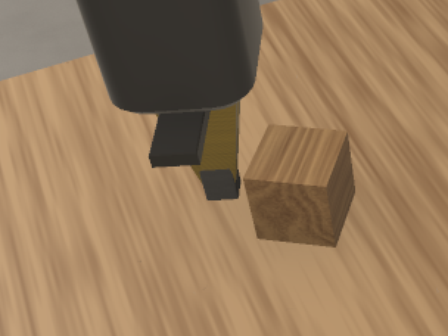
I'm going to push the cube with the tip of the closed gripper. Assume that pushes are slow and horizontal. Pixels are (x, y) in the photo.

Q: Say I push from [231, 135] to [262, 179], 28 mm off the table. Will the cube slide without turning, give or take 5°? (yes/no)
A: no
